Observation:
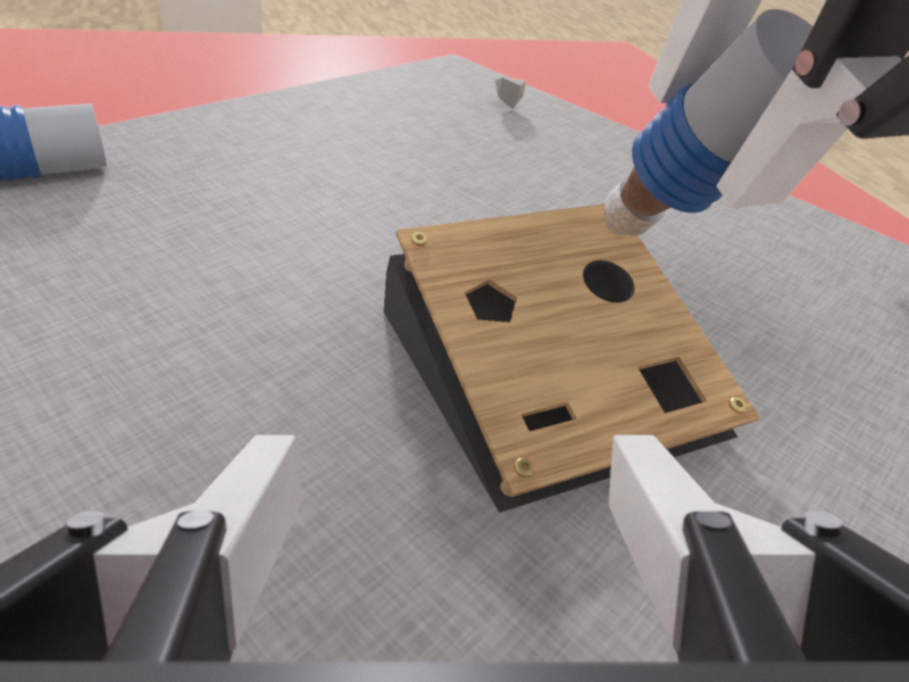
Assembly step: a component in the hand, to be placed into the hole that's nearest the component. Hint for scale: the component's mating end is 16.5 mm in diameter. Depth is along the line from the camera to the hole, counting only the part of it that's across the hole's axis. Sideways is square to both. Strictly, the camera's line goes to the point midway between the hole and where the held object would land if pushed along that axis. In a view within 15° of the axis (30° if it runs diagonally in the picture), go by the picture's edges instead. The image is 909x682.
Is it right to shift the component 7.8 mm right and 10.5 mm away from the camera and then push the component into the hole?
Not yet. That move goes the wrong way. Swing the component's rear end 13° left and 6° away from the camera, pivoting on its tip. Shift the component 7.8 mm right and 10.5 mm toward the camera. Then push it straight in.
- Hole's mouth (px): (608, 281)
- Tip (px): (614, 224)
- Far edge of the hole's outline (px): (617, 266)
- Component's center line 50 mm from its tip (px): (724, 123)
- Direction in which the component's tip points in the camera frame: [-0.36, 0.37, 0.86]
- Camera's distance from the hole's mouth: 22.4 cm
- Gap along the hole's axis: 12.4 mm
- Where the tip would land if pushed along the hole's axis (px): (599, 250)
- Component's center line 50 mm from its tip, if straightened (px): (694, 89)
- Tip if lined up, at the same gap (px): (625, 255)
